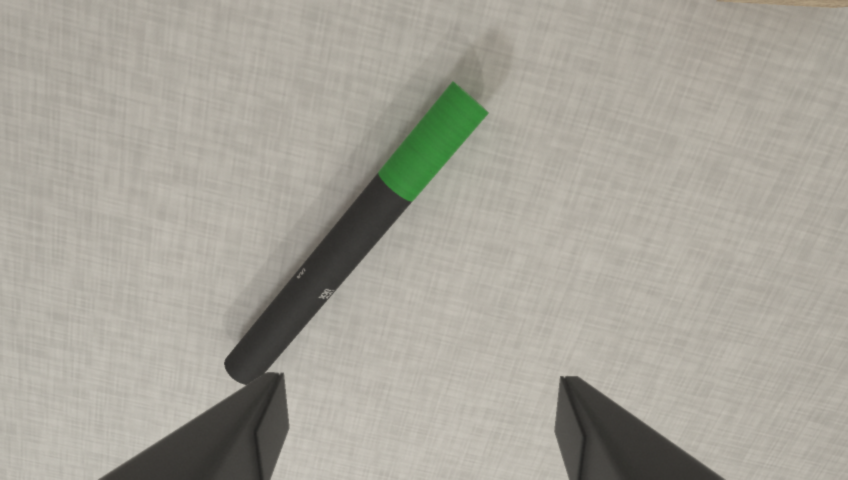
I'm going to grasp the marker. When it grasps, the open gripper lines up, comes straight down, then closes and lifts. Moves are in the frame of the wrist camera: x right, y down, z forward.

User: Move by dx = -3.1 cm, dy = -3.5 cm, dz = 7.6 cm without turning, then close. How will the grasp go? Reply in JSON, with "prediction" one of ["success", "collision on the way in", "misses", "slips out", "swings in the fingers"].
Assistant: {"prediction": "success"}

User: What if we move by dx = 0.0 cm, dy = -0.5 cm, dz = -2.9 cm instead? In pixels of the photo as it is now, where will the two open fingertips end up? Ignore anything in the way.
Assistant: (246, 421) and (596, 426)

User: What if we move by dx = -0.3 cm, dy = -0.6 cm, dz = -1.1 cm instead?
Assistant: (261, 389) and (555, 392)

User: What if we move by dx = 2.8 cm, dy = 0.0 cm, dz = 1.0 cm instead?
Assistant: (409, 389) and (660, 392)

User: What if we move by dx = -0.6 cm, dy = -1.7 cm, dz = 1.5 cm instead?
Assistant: (279, 318) and (521, 321)
